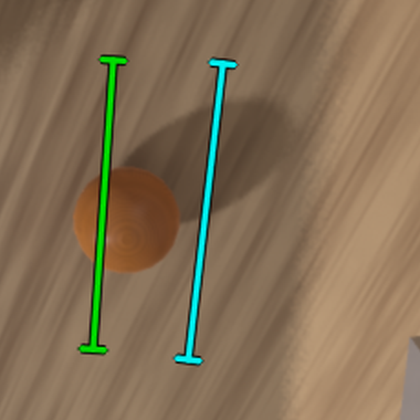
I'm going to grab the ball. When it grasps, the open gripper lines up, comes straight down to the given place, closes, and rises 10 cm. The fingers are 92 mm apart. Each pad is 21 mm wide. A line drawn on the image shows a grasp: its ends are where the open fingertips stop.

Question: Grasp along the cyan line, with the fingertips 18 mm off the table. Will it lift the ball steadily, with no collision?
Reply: No.
